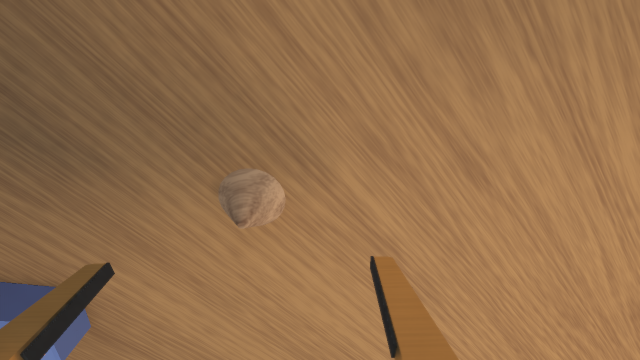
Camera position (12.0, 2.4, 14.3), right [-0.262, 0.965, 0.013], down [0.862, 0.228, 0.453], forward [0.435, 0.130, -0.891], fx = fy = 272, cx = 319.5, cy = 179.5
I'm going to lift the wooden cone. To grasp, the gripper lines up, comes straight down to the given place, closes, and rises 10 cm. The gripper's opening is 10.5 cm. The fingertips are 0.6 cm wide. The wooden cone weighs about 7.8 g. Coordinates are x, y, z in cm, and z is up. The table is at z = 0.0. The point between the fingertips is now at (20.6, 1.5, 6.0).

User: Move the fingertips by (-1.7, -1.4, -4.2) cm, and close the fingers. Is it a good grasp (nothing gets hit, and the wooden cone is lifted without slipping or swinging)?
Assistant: No
